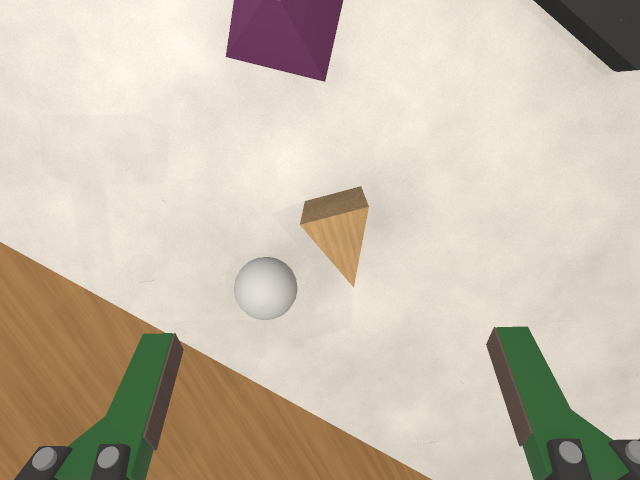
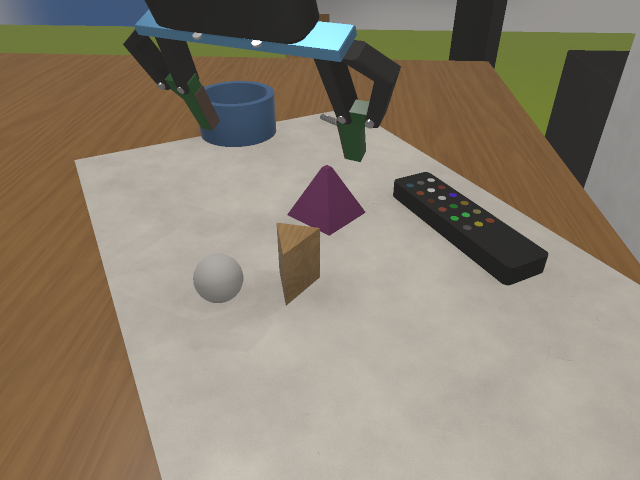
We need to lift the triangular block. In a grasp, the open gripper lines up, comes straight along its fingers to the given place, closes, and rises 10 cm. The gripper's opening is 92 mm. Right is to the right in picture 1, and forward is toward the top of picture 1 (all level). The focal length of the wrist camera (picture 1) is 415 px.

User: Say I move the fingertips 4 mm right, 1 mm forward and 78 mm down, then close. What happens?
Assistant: It's held firmly, and lifts cleanly.

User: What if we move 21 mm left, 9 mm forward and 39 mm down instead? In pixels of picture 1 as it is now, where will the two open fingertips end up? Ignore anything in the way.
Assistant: [156, 264] and [397, 259]

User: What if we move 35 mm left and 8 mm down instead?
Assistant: [79, 326] and [367, 320]

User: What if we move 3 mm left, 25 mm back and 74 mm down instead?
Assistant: [231, 300] and [420, 296]

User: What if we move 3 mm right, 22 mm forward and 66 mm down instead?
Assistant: [232, 212] and [446, 207]

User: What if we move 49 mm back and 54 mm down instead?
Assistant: [231, 368] and [431, 365]

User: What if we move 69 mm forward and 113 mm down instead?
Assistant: [240, 97] and [424, 91]
